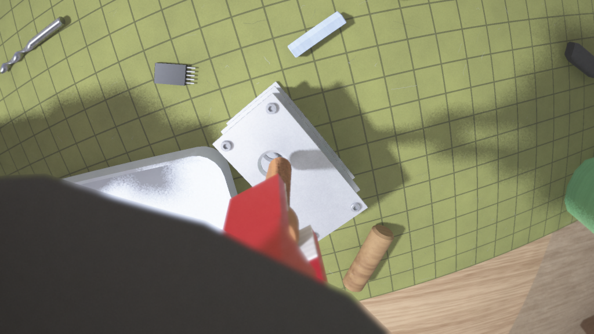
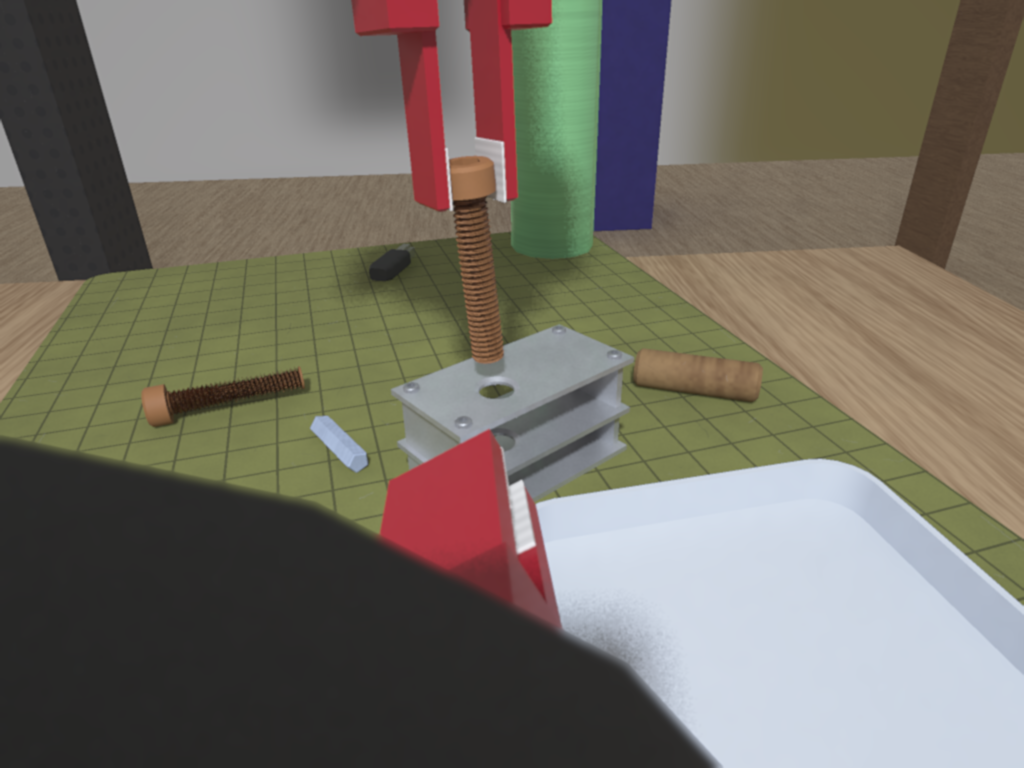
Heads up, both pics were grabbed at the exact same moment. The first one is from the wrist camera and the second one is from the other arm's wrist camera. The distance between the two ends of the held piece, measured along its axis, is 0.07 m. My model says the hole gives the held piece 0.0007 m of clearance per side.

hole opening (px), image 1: [272, 164]
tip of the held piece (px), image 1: [280, 167]
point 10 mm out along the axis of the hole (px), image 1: [272, 171]
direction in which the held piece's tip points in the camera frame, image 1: [0.00, -0.31, 0.95]
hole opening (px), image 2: [496, 387]
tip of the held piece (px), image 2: [488, 356]
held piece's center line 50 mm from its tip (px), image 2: [472, 224]
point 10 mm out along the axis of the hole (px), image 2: [495, 363]
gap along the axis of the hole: 10.8 mm
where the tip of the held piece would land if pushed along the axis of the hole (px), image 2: [489, 382]
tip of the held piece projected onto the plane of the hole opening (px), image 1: [280, 159]
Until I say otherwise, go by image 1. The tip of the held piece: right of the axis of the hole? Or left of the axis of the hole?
right
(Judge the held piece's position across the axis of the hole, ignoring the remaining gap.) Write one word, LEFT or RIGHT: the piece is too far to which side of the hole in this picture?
RIGHT
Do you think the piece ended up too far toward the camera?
Yes
